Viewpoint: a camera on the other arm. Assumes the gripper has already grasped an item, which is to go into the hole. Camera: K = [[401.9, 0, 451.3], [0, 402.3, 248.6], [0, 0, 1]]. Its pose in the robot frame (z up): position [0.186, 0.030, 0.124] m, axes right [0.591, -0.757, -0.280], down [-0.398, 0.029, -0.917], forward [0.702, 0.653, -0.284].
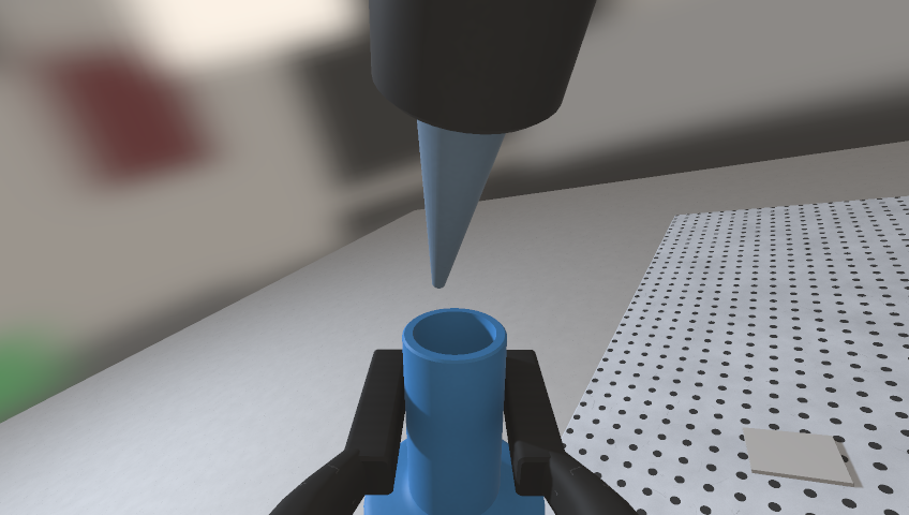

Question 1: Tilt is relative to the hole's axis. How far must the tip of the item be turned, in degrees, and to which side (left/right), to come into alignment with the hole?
6 degrees, right

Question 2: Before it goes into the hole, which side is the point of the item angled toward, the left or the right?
It's angled toward the left.

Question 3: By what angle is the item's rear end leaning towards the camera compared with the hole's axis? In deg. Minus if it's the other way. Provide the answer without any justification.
30

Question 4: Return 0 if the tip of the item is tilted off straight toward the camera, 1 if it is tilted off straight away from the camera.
1

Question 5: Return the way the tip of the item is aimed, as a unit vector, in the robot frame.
[0.19, 0.59, -0.78]

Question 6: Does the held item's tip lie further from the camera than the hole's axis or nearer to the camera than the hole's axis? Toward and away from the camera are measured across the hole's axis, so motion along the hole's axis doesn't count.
Nearer

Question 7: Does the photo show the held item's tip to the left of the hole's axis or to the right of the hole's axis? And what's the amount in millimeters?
2.8 mm left

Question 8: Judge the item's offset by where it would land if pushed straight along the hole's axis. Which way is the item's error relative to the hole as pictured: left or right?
Left

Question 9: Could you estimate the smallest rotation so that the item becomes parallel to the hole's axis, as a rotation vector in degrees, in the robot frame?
[-23, 18, 8]

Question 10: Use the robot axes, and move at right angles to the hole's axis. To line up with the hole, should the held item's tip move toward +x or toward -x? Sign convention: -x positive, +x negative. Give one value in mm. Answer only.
-4.0

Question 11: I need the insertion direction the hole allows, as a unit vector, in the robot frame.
[-0.15, 0.24, -0.96]
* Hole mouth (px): x=454, y=331
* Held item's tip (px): x=438, y=283
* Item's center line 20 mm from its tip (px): x=451, y=194
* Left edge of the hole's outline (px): x=412, y=331
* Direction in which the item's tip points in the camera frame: [-0.11, 0.66, 0.74]
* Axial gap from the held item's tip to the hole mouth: 11.1 mm
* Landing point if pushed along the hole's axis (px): x=439, y=339
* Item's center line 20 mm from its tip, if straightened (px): x=437, y=164
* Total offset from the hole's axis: 4.1 mm
